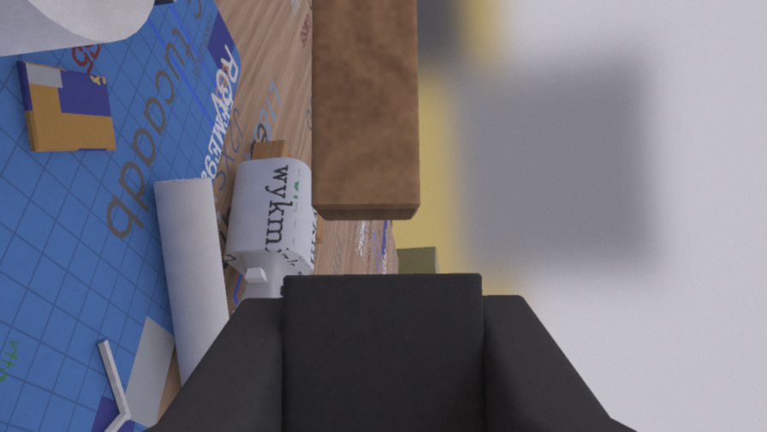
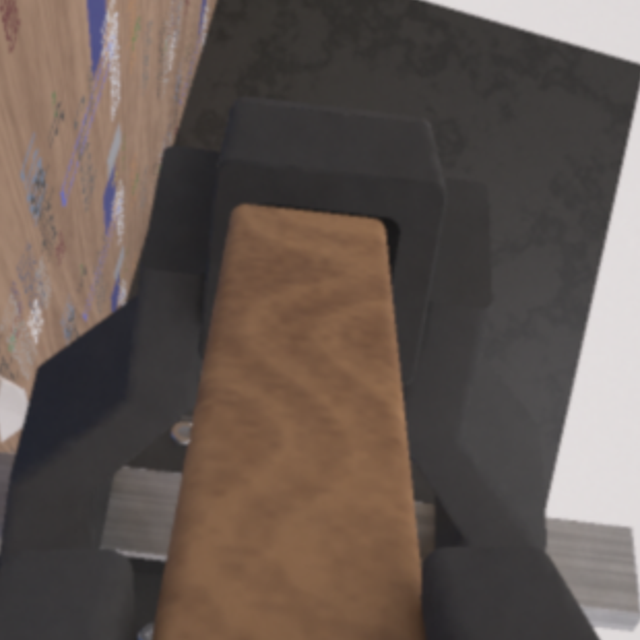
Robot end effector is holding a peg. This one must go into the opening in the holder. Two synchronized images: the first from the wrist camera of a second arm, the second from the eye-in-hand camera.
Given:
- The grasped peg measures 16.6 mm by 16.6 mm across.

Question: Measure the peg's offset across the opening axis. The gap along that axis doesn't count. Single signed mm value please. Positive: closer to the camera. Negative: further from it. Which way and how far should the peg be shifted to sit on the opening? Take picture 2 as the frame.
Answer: -4
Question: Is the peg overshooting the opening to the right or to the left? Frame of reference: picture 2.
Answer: left
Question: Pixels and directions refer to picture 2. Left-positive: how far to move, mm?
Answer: -2 mm
